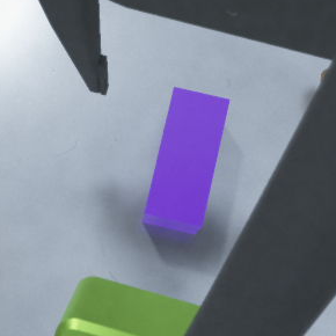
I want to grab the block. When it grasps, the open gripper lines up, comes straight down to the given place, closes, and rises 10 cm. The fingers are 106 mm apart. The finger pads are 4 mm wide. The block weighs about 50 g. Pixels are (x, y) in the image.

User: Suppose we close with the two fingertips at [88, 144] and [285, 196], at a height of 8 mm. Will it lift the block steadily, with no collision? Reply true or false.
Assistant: true
